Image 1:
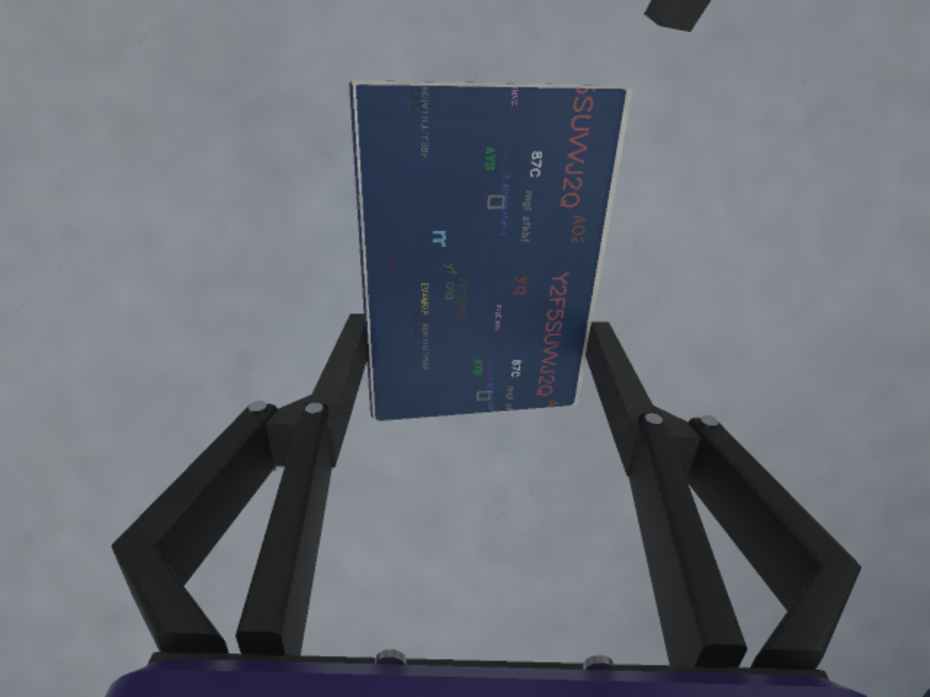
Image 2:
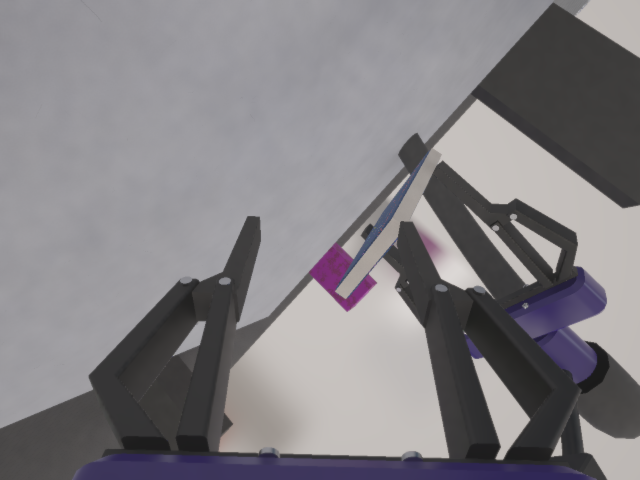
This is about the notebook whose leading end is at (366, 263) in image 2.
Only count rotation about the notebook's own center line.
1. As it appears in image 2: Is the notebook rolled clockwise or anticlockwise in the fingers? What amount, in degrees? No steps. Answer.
Anticlockwise, 10°
